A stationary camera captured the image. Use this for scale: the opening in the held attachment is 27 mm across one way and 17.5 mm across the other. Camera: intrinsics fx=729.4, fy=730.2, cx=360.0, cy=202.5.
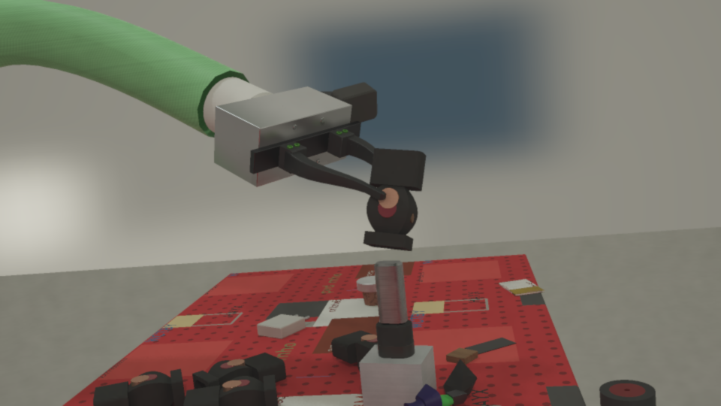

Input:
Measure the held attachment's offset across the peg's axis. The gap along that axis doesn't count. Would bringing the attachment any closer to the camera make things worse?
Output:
Yes
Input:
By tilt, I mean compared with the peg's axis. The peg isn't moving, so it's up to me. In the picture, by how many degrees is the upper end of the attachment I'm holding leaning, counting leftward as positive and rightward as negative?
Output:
-13°
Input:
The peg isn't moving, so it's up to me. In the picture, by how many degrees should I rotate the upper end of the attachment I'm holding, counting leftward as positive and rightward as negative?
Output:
13°
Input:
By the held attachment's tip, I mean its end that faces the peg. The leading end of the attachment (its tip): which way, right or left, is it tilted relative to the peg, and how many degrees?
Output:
Left, 13°
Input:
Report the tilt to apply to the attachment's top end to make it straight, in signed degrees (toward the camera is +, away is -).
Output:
+16°
